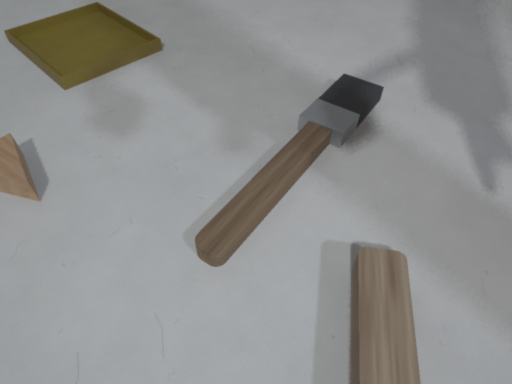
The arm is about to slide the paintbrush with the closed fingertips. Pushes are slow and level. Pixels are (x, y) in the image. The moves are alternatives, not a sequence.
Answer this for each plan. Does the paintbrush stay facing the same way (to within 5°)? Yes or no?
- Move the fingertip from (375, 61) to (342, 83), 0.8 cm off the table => Yes
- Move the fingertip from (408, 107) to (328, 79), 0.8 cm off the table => No
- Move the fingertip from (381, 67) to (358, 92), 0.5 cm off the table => Yes
